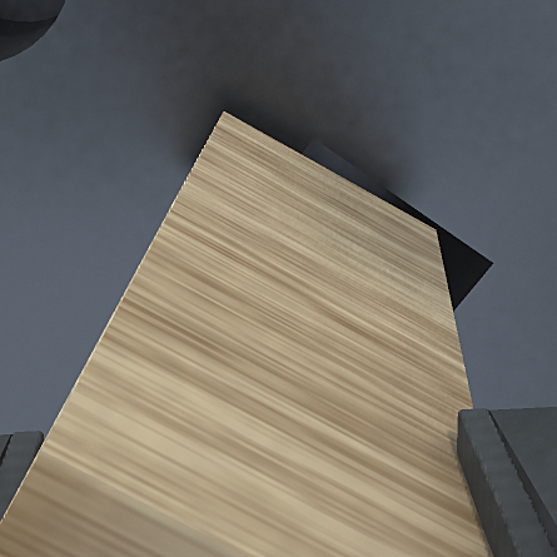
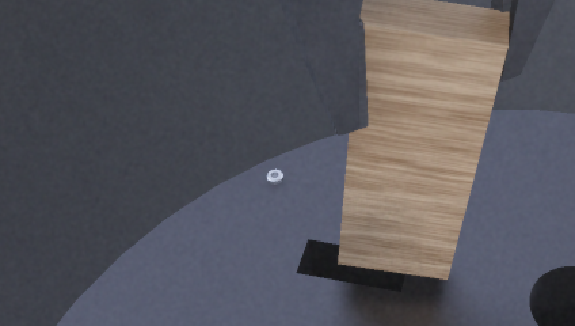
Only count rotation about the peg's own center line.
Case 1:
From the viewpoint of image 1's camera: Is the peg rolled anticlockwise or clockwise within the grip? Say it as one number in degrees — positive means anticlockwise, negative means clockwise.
-31

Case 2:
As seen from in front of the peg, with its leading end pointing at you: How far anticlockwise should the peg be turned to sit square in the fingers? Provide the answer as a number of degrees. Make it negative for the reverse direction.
-31

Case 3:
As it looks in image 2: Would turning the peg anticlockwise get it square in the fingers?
Yes
